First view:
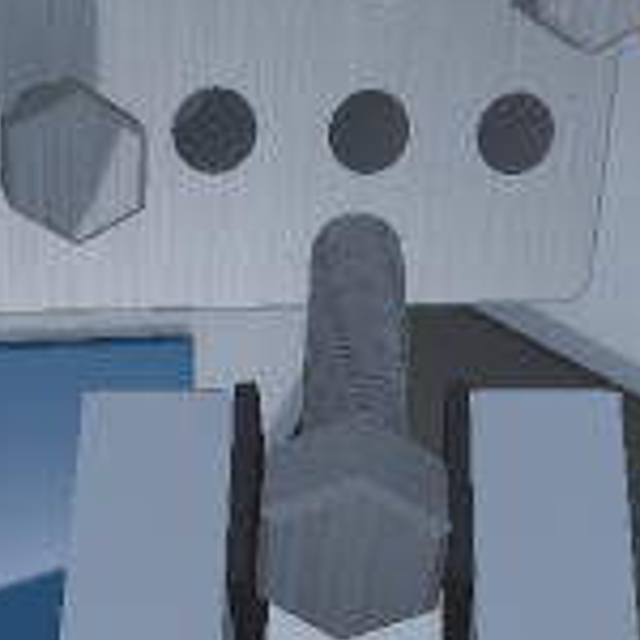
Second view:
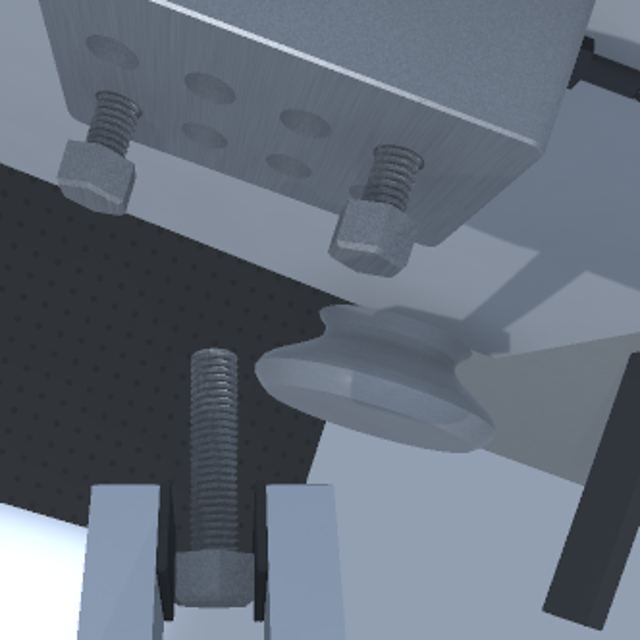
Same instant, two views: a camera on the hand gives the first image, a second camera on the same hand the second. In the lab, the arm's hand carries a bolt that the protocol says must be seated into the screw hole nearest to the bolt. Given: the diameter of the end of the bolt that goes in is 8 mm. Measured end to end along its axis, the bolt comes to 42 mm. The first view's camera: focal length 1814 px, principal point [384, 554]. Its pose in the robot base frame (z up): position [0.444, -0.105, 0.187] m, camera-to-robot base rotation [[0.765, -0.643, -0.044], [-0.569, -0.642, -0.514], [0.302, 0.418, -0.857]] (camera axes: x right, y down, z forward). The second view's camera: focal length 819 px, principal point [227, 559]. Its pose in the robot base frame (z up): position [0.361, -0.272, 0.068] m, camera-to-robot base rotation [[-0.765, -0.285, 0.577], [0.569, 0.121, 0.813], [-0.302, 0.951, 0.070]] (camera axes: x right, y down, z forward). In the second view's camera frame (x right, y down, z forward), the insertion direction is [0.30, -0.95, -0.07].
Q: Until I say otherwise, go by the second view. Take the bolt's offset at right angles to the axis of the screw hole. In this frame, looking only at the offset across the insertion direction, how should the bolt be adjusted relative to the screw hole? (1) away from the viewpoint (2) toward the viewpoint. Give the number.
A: 1

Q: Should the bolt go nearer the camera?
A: No

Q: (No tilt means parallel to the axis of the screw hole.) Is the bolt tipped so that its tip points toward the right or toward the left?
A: Its tip points toward the left.

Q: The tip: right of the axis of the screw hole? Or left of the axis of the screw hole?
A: Left

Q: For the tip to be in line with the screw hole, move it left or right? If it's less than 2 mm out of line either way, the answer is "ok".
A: Right

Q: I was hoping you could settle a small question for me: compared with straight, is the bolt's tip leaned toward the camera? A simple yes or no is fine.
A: No
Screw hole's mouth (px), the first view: [214, 130]
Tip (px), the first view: [357, 252]
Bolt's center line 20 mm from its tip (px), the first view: [354, 386]
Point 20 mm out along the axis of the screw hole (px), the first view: [262, 177]
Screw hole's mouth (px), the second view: [305, 124]
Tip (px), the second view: [214, 357]
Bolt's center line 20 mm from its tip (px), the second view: [214, 473]
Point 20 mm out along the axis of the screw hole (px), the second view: [268, 242]
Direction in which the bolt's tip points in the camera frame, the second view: [0.00, -0.99, 0.15]
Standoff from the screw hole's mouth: 4.1 cm
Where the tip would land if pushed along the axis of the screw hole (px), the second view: [289, 114]
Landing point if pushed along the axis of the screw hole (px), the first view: [242, 142]

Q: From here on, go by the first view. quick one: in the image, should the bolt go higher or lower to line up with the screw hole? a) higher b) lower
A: a

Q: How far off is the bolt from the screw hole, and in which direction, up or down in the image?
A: 1 mm down
